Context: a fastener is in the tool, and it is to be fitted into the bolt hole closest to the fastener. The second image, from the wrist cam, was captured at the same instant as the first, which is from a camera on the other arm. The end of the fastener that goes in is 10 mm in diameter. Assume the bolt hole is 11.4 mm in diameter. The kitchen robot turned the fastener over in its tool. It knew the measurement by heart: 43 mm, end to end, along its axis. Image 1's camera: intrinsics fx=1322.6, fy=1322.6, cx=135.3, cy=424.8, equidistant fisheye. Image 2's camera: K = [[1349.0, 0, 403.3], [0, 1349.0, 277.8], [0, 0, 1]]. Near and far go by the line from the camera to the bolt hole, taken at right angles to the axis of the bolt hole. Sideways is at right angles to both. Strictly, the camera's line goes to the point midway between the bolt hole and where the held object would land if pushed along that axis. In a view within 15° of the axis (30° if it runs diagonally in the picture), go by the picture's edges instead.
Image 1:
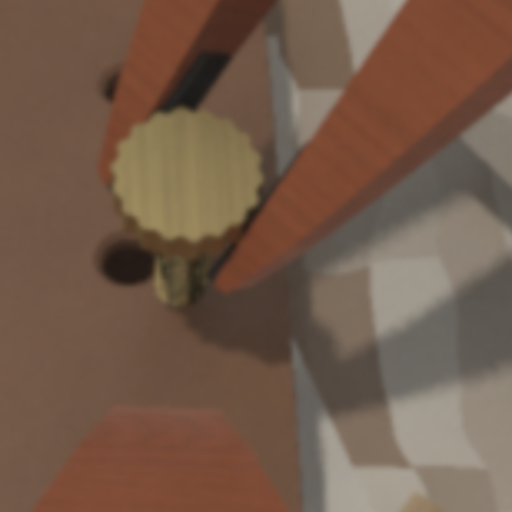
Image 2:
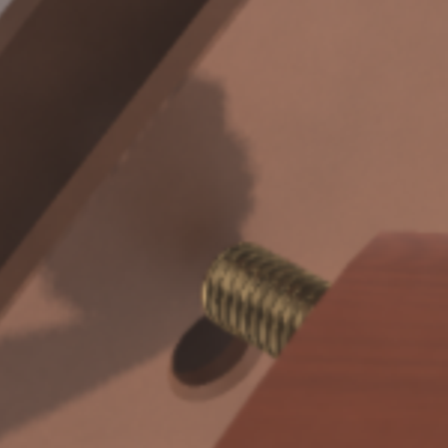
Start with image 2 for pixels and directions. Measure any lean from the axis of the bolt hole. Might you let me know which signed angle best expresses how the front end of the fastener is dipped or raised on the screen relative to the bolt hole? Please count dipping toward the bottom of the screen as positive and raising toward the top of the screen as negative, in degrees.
+10.0°

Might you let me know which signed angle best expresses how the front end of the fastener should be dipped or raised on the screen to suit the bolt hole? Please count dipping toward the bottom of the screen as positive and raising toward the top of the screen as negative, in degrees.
-10.0°

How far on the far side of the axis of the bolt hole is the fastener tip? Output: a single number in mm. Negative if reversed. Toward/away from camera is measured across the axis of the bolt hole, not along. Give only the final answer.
-11.4

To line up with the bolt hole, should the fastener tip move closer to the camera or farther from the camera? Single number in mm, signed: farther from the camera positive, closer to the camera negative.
+11.4

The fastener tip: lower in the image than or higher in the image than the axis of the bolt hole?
Higher

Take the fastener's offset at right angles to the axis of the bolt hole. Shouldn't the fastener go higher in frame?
No
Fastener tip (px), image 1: [181, 283]
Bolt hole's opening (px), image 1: [129, 258]
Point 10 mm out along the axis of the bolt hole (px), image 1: [126, 227]
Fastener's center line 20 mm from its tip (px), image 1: [183, 237]
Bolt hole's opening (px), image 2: [219, 352]
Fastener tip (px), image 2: [234, 282]
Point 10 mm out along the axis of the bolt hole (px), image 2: [268, 402]
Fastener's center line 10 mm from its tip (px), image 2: [295, 316]
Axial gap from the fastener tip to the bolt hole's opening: 3.7 mm
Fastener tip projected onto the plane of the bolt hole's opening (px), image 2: [215, 264]
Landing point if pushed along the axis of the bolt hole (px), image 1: [181, 294]
